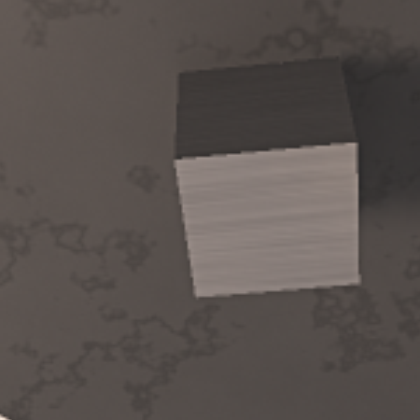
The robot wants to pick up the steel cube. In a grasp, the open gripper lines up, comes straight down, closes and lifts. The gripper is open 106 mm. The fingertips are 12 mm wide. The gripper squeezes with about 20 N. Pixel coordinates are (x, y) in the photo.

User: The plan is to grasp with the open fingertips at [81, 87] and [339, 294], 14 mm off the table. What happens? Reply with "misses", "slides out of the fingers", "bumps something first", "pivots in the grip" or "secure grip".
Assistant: slides out of the fingers
